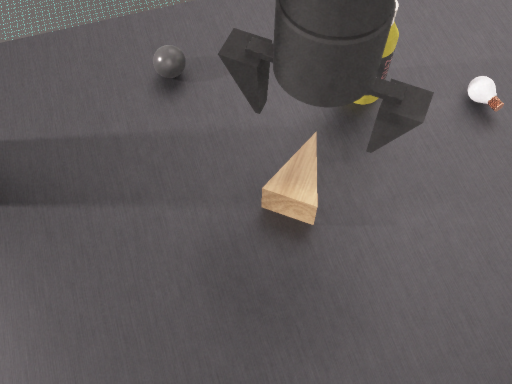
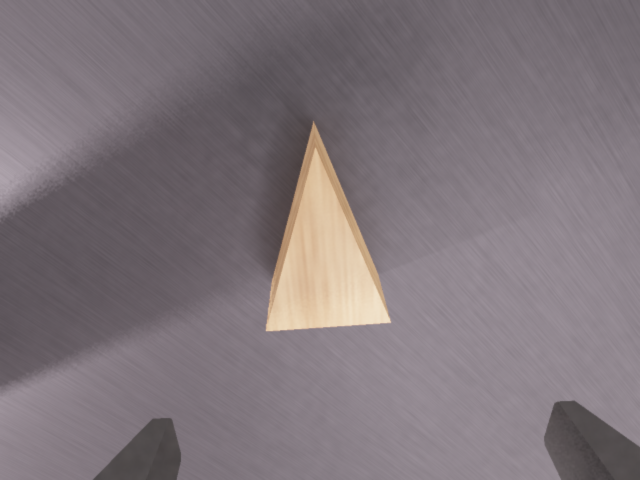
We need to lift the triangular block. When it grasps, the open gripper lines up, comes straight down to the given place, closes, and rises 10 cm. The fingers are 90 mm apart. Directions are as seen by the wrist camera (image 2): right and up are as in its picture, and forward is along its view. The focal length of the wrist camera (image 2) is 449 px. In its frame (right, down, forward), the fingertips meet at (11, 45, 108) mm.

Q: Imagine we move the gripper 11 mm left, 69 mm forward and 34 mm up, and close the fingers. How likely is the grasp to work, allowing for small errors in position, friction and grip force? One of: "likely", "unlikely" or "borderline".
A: borderline

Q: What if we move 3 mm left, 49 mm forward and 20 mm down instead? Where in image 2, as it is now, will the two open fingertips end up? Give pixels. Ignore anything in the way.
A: (212, 431) and (470, 420)
